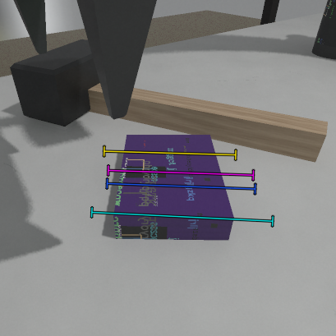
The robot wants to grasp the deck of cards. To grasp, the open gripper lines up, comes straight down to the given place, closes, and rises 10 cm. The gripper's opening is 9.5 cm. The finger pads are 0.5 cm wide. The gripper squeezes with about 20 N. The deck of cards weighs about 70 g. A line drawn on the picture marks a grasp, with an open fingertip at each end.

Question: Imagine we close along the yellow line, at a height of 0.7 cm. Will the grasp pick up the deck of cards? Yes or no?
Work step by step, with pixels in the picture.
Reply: Open fingertips: (104, 151) and (235, 154)
Way in: clear.
The fingers overlap it by 1.0 cm from their tips.
Width at the pads: 6.0 cm
Once gripped, the pads press on it head-on.
Weight: about 70 g
Center of mass: (169, 179), 3.4 cm horizontally from the middle of where it's gripped
The pads can hold that.
Answer: Yes
